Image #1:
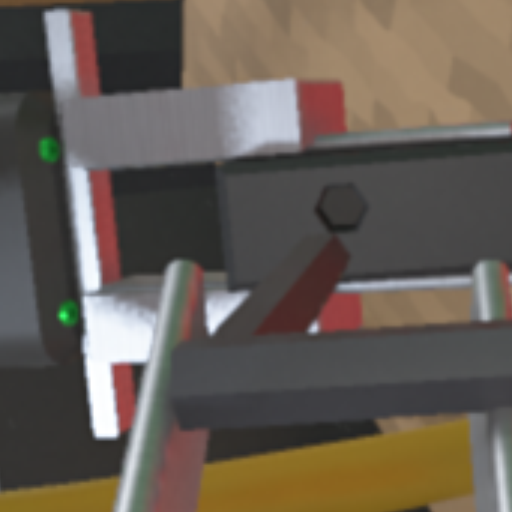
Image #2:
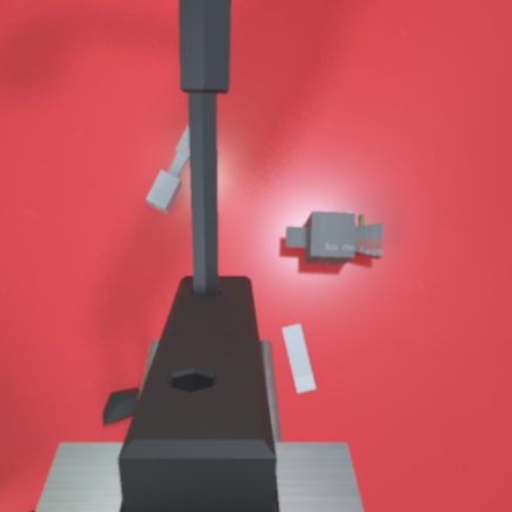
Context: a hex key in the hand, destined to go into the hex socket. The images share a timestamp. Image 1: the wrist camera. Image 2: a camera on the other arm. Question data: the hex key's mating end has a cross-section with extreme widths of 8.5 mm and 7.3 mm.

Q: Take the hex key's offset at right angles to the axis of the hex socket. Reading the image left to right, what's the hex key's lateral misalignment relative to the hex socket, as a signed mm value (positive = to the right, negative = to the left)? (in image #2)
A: +3.4 mm
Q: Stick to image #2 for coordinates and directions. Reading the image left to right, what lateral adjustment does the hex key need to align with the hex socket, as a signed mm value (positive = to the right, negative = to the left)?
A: -3.4 mm
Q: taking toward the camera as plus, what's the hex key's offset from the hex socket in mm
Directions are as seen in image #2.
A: +1.4 mm
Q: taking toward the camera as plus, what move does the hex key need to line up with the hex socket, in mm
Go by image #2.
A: -1.4 mm
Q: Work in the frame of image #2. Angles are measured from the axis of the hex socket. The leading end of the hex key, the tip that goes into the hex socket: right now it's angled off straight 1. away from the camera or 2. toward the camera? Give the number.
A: 1
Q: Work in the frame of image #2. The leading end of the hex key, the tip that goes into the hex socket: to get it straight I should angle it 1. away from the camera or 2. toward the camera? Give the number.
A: 2
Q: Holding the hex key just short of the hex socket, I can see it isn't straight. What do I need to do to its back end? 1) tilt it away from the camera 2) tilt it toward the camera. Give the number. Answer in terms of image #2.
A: 1
